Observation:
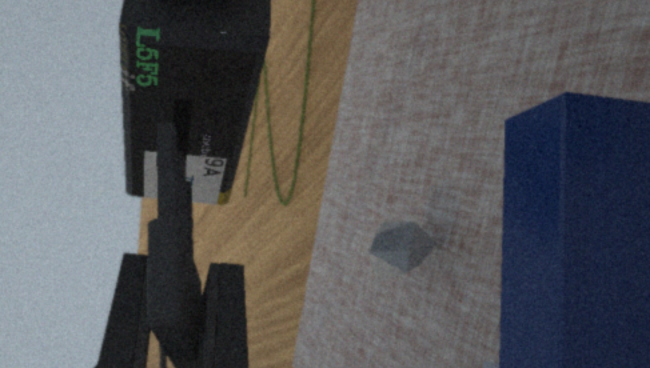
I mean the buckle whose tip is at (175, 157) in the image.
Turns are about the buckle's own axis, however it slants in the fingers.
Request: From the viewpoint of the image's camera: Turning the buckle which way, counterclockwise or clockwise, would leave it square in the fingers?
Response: clockwise
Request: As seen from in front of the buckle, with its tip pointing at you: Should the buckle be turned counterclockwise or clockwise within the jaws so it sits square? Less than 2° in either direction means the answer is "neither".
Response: counterclockwise
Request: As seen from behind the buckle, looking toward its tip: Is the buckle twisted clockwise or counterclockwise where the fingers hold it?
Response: counterclockwise
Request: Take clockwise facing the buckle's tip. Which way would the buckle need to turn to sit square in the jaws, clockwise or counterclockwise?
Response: counterclockwise
